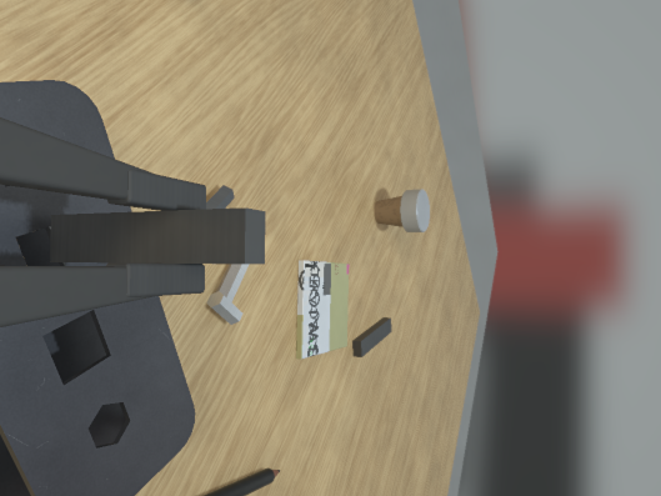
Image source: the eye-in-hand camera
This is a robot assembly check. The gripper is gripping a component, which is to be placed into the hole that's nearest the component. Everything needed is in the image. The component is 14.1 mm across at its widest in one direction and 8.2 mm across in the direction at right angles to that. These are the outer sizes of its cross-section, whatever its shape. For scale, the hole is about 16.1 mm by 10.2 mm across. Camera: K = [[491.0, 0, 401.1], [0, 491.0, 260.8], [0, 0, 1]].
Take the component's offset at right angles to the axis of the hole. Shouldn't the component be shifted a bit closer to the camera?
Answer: Yes
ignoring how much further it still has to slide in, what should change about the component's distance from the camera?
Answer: make it closer
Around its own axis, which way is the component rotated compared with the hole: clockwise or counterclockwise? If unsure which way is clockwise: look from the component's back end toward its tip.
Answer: clockwise
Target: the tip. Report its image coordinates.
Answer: [64, 239]
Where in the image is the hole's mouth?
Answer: [43, 257]
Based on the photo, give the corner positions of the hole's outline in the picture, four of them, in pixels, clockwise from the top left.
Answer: [16, 237], [49, 226], [68, 274], [37, 288]
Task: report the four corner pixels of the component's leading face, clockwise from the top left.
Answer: [51, 214], [77, 217], [76, 262], [50, 262]
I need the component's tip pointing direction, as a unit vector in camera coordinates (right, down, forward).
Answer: [-0.94, -0.01, 0.34]
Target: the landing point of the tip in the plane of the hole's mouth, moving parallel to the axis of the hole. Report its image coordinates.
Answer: [53, 239]
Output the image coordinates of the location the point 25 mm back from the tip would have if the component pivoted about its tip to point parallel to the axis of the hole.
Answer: [125, 238]
